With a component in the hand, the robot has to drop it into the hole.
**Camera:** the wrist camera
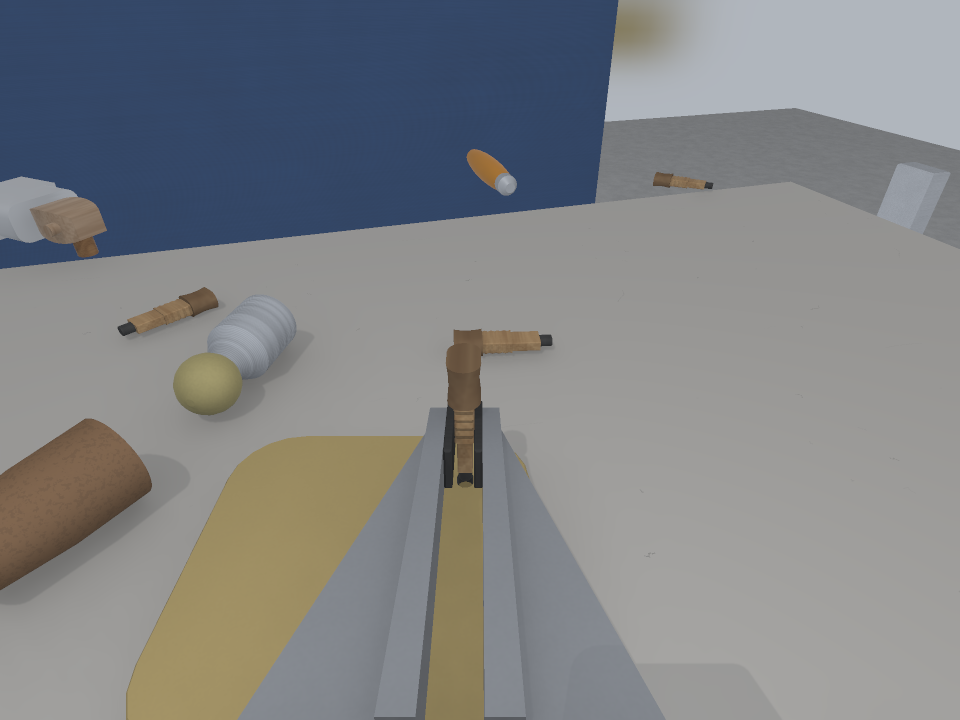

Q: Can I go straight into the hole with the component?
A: Yes. It's lined up and straight, so slide it straight in.

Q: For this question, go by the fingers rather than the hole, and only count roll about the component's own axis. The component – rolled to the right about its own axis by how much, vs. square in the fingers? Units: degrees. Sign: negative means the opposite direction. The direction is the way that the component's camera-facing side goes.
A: 0

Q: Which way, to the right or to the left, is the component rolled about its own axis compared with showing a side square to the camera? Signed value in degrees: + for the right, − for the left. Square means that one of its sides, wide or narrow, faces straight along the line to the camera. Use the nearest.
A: -2
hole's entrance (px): (465, 479)
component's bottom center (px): (465, 474)
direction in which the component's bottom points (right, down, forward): [0.00, 0.83, 0.56]
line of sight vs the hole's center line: 44°
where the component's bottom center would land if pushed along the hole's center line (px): (465, 479)
